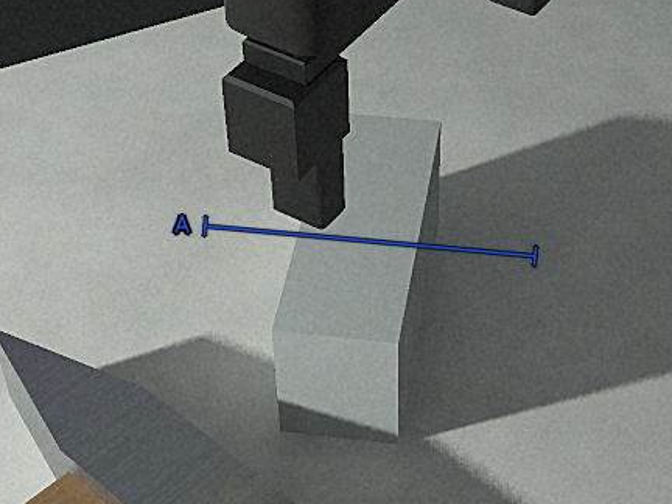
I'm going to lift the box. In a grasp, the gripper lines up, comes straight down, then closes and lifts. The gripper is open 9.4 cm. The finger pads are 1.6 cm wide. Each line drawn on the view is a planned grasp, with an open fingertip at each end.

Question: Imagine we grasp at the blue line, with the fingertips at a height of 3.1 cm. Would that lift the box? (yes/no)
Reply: yes
